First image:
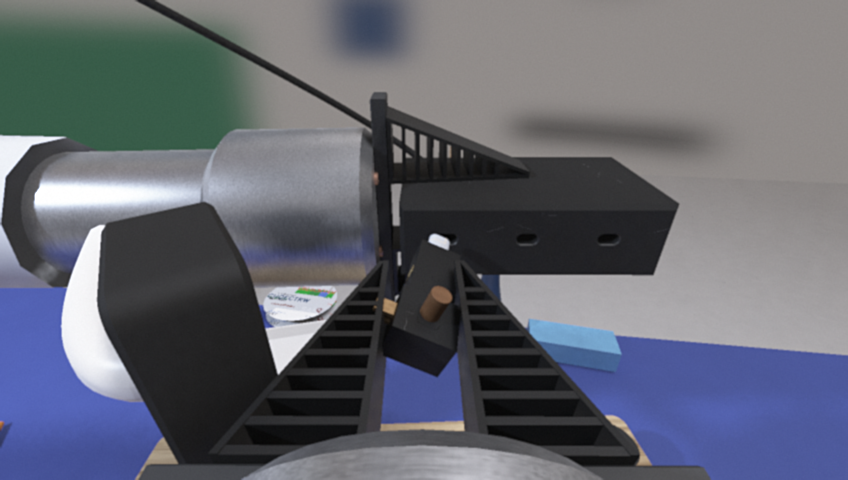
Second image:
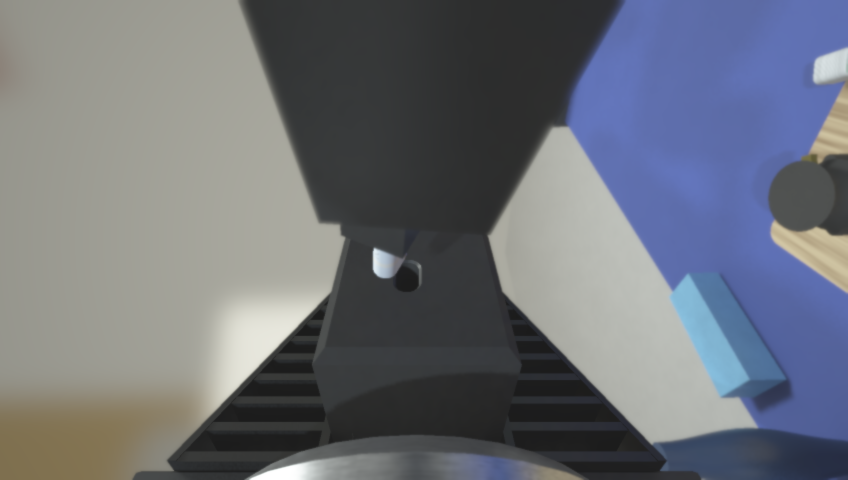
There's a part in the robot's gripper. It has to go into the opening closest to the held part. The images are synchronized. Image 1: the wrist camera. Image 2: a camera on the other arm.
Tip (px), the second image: [390, 262]
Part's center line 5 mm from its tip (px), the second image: [391, 241]
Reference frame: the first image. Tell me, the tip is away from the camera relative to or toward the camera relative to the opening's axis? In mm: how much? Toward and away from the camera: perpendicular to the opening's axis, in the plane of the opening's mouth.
3 mm toward
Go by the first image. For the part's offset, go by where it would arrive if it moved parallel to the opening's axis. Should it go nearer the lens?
No
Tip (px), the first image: [439, 240]
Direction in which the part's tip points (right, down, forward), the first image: [0.17, -0.56, 0.81]
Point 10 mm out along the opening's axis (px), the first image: [448, 253]
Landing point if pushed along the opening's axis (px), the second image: [391, 286]
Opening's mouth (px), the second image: [407, 275]
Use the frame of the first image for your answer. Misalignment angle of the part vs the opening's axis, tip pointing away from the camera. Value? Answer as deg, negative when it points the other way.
-4
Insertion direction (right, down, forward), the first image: [0.02, -0.49, 0.87]
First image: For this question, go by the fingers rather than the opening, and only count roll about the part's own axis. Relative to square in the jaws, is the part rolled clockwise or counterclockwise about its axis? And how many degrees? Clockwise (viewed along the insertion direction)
22° clockwise
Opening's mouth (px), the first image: [446, 239]
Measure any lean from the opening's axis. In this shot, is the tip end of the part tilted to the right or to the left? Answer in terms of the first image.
It's tilted to the right.
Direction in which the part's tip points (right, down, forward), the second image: [-0.09, 0.70, 0.71]
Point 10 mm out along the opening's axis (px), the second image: [406, 229]
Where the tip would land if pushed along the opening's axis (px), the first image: [439, 233]
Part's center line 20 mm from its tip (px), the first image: [431, 276]
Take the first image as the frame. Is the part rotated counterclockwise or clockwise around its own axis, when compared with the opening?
Clockwise
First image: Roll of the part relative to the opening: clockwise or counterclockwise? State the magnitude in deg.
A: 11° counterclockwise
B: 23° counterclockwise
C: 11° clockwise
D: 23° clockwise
D
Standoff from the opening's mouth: 5 mm
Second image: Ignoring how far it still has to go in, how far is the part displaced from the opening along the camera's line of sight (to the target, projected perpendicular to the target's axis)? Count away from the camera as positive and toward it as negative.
-3 mm
